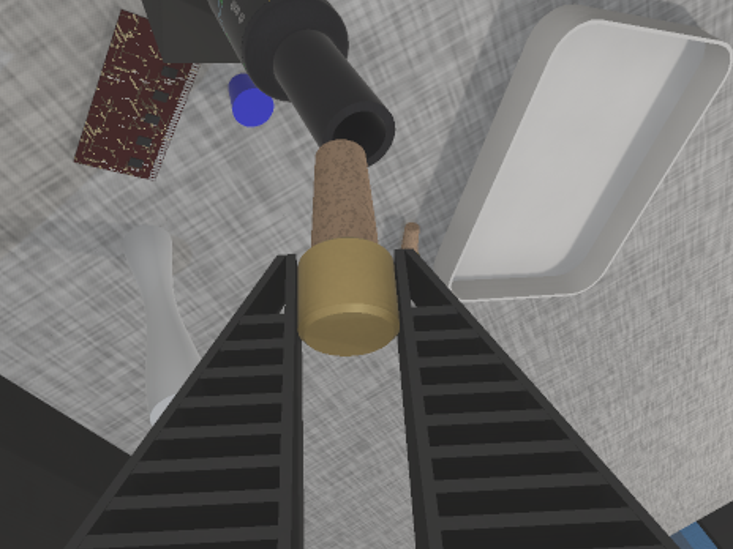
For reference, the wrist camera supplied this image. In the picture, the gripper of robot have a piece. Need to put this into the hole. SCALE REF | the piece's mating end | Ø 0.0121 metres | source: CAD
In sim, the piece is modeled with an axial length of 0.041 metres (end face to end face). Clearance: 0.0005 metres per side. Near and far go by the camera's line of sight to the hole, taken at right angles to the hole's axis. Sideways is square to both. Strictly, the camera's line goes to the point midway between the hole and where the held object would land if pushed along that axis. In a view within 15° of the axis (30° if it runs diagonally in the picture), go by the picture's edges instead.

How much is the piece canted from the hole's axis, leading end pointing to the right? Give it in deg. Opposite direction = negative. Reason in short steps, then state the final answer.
Leading end at (340, 158)
30 mm back along its center line: (346, 282)
If it were straight, that would be at (400, 250)
The difference has a component of 63.2 px to the left
At about 5.79 px/mm, that's 63.2 / 5.79 = 10.9 mm
Its tail end leans asin(10.9 / 30) = 21° that way, so its leading end points to the right
Answer: 21

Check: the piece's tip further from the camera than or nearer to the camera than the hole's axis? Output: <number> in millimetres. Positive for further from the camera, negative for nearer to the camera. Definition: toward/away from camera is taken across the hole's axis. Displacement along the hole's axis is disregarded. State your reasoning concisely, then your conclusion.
Leading end at (340, 158), hole at (359, 137)
Gap along the axis ≈ 14.1 mm
Pushed straight in, it lands at (318, 124)
Its miss has a component of 34.4 px nearer to the camera
Scale that way ≈ 3.72 px/mm
Offset = 34.4 / 3.72 = 9.2 mm
Answer: -9.2

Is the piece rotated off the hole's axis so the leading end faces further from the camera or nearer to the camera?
nearer

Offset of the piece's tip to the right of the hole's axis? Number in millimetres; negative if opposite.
-5.7

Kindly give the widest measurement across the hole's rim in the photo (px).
58

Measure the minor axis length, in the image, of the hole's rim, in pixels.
46

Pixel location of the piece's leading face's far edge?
(351, 173)

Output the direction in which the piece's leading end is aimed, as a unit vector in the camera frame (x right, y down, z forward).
[-0.04, -0.82, 0.58]

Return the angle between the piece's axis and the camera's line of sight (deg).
46
